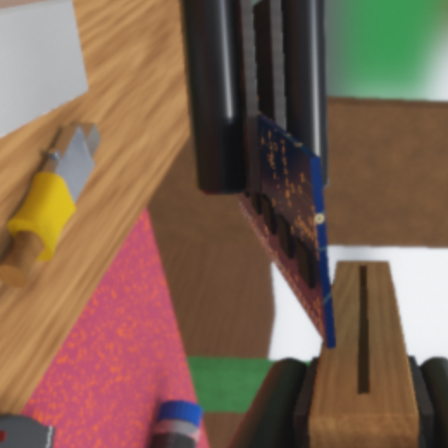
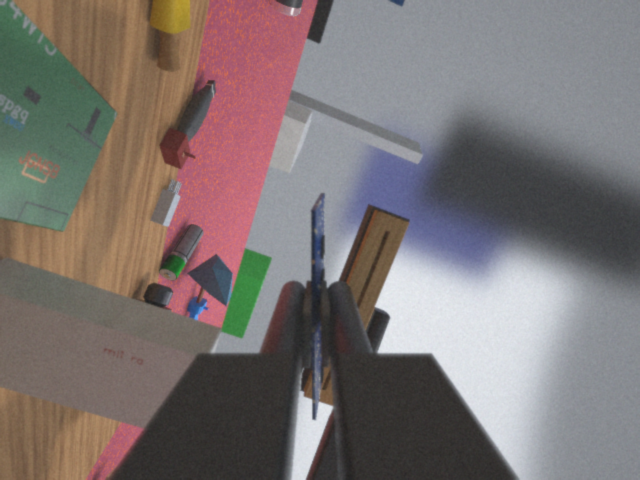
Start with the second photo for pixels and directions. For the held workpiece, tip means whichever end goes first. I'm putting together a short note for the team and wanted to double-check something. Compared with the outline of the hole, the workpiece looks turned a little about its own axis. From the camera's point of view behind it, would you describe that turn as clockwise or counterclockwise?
Counterclockwise
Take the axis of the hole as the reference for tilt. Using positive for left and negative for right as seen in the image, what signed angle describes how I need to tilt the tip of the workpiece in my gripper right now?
7.7°
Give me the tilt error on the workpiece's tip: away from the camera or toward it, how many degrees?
Toward the camera, 7.3°
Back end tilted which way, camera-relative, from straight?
Away from the camera.
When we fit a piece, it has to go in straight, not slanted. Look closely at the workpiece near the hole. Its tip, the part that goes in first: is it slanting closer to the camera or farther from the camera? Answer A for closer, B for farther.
A
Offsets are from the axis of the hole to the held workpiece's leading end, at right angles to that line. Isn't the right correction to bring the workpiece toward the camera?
No
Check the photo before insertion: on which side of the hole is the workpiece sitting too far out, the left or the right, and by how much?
The left, 12.0 mm
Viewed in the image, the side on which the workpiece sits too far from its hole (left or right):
Left
